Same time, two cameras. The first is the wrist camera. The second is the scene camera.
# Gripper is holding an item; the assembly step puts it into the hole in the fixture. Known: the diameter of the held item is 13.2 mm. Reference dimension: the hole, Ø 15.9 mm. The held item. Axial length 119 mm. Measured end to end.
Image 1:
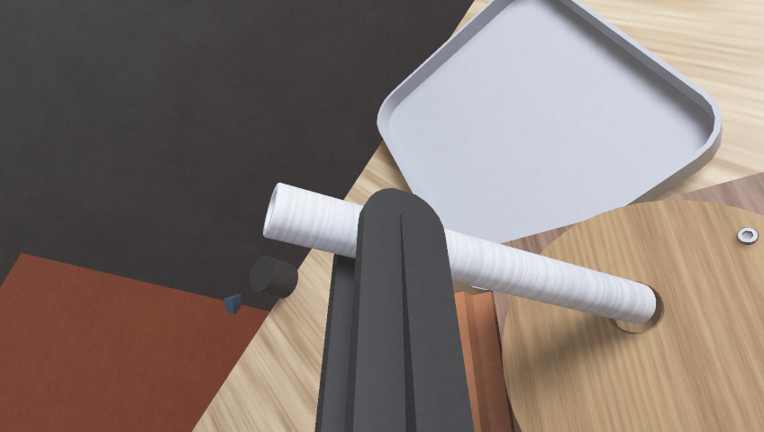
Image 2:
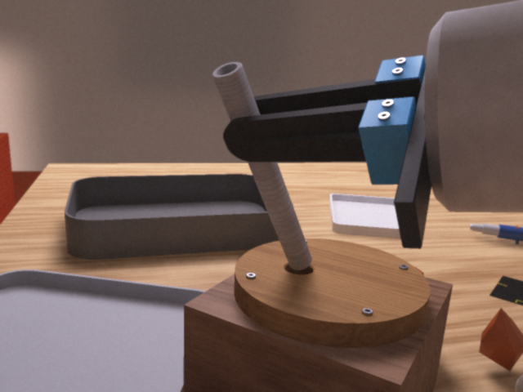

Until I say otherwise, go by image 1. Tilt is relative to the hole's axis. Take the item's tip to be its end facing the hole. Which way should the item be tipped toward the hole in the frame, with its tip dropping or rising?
rising

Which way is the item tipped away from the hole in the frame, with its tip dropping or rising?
dropping

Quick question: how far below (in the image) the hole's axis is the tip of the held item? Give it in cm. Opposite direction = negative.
-0.04

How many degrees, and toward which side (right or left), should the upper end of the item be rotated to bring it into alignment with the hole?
30° to the right

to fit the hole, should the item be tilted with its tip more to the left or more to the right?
left

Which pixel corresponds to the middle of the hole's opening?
[632, 307]

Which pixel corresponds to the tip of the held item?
[636, 303]

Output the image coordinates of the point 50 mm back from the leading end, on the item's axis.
[510, 271]

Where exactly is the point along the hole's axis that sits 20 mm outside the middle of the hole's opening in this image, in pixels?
[621, 294]

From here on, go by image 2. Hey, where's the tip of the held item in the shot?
[300, 261]

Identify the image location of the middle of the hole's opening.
[299, 267]

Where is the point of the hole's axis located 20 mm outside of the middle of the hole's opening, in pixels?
[301, 234]

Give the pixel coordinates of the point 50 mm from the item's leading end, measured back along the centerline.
[274, 193]

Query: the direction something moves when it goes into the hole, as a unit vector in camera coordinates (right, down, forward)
[-0.05, 0.96, 0.28]

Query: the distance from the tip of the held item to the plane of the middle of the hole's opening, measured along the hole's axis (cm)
0.35 cm

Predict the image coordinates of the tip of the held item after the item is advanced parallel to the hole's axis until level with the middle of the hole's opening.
[300, 266]

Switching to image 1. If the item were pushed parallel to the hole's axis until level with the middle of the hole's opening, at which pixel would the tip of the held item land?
[638, 305]

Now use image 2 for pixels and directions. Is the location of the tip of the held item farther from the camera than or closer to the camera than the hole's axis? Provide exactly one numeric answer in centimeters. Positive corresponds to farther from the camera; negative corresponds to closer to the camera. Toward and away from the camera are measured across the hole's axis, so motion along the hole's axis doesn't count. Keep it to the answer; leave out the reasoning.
0.17

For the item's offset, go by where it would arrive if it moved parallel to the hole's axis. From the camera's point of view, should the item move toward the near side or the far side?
Toward the near side.
